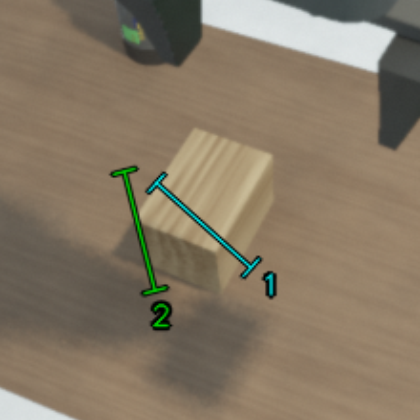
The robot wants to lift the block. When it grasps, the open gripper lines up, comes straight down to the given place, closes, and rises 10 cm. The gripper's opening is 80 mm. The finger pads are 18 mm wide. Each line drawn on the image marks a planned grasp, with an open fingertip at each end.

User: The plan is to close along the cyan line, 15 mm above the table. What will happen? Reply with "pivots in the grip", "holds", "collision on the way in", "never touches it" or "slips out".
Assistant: holds
